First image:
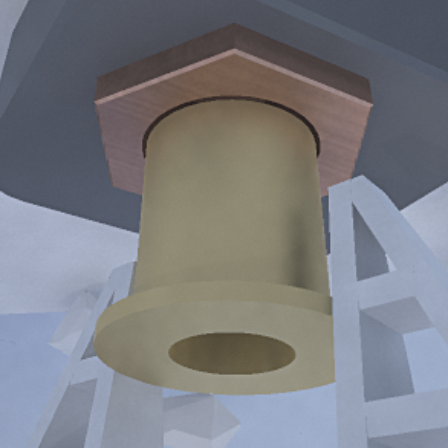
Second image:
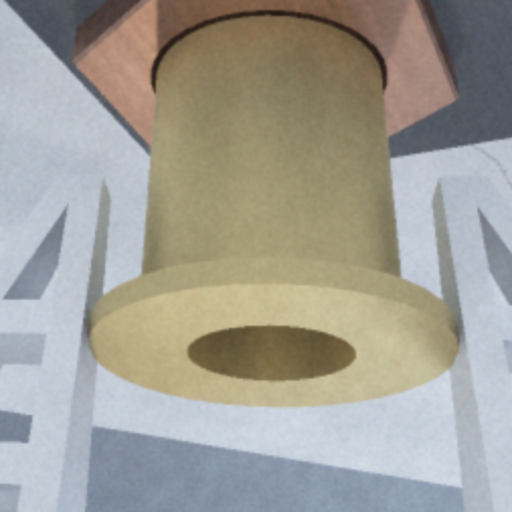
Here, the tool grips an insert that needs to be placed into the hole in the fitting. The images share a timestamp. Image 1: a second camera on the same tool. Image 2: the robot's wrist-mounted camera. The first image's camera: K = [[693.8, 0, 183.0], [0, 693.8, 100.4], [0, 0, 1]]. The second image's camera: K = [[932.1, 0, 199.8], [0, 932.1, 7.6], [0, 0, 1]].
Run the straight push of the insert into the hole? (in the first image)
Yes. It's lined up and straight, so guide it straight in.
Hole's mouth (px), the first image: (230, 151)
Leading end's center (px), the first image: (230, 151)
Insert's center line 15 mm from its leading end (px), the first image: (231, 252)
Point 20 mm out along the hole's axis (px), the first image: (231, 290)
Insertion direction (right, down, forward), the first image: [0.04, -0.78, 0.62]
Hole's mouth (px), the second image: (268, 82)
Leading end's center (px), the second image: (268, 84)
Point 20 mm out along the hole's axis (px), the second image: (270, 268)
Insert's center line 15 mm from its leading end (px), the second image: (269, 218)
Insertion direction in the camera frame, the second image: [0.04, -0.78, 0.62]
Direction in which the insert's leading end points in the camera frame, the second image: [0.04, -0.78, 0.62]
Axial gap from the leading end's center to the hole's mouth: 0.1 mm
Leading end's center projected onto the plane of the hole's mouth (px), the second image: (268, 82)
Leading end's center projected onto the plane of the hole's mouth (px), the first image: (230, 151)
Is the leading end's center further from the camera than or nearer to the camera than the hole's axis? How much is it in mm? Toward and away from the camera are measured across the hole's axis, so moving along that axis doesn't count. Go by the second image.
0.0 mm
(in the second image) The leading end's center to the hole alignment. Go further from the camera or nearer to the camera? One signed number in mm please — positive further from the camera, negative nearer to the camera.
0.0
